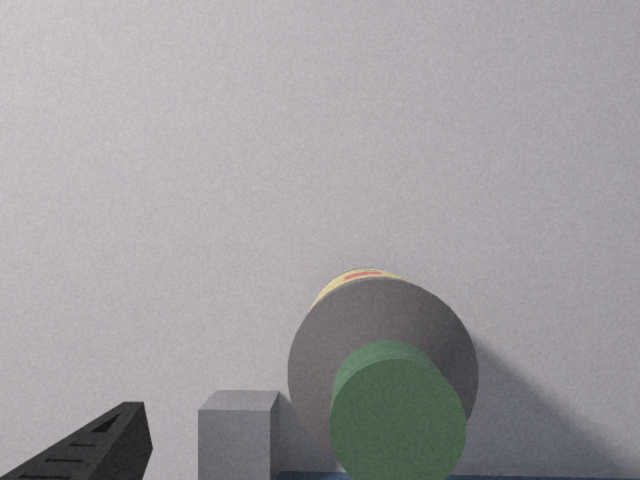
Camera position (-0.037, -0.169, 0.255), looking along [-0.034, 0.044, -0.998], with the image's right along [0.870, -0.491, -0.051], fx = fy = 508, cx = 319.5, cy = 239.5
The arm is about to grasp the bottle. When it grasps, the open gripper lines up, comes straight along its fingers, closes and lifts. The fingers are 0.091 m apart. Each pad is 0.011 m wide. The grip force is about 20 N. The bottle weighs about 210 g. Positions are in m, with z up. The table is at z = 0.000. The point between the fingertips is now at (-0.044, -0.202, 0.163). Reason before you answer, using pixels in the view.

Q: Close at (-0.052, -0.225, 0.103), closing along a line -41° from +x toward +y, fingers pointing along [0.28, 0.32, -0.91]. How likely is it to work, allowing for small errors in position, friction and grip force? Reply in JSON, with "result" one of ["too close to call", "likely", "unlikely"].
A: Open fingertips: (242, 406) and (547, 475)
Their height above the table: 0.103 m
Way in: clear.
The fingers overlap it by 0.013 m from their tips.
They meet a corner or a slope.
That's too steep for friction to hold.
Answer: {"result": "unlikely"}
